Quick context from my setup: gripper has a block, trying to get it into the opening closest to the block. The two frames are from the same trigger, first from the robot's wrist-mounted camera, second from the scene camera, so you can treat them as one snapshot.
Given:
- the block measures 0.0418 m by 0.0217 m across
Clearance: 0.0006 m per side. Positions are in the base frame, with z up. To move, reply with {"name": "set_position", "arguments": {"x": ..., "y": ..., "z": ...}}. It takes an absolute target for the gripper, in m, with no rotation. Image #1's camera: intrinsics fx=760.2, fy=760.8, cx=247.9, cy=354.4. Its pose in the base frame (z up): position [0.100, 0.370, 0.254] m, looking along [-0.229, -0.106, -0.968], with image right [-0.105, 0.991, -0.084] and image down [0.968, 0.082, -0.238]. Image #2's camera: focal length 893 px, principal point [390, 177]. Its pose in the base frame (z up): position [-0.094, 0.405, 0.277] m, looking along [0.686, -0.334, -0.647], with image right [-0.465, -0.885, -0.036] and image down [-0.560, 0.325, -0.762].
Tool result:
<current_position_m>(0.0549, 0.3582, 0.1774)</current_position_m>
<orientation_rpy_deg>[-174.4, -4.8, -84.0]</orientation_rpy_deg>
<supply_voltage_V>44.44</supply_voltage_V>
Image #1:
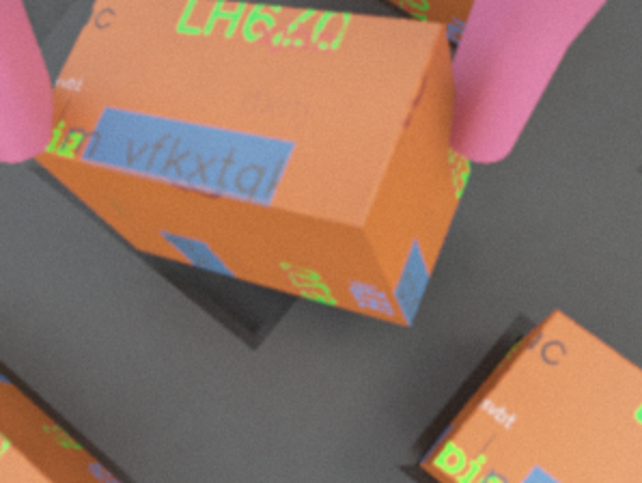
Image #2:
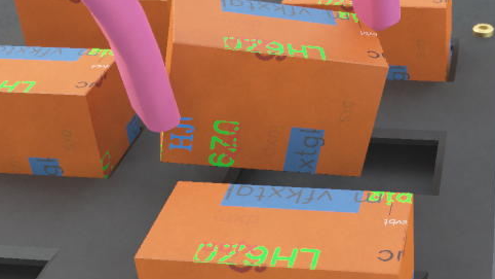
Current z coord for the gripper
0.1774
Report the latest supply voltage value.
44.44 V
